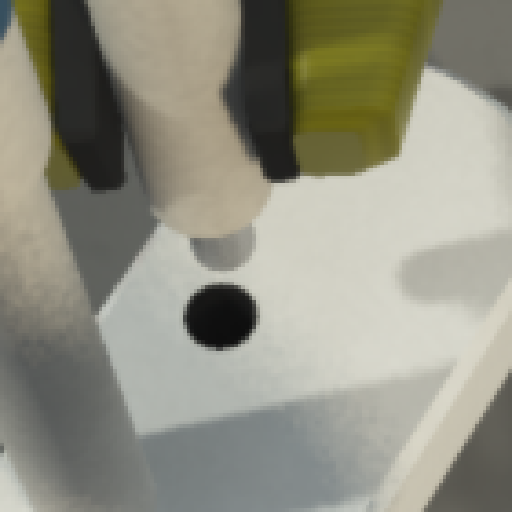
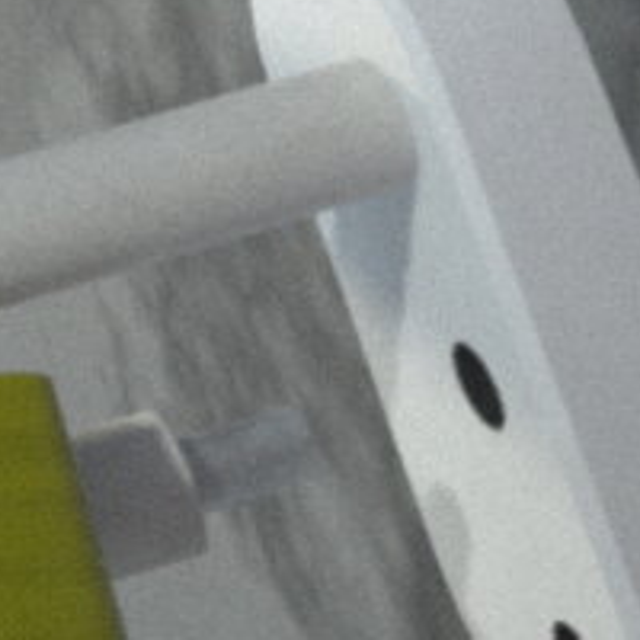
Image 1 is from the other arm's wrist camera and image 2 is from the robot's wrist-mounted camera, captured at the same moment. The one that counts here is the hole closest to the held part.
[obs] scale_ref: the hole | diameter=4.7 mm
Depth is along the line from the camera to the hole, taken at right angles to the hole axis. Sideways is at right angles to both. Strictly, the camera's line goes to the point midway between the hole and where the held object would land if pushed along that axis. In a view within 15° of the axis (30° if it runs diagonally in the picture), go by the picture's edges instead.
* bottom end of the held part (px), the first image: (223, 244)
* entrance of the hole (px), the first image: (220, 316)
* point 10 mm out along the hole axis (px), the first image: (202, 243)
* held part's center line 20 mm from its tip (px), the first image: (180, 69)
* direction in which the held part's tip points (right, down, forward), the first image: [0.00, 0.31, 0.95]
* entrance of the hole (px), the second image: (477, 385)
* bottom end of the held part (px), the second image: (302, 441)
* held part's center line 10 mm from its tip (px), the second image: (141, 491)
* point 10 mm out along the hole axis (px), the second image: (317, 435)
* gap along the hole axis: 10.5 mm
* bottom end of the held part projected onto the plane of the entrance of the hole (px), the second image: (469, 390)
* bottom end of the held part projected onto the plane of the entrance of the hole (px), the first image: (242, 320)
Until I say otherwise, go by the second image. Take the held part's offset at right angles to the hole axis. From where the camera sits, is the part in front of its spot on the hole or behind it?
behind
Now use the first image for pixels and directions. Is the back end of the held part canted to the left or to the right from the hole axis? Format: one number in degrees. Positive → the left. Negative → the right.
0
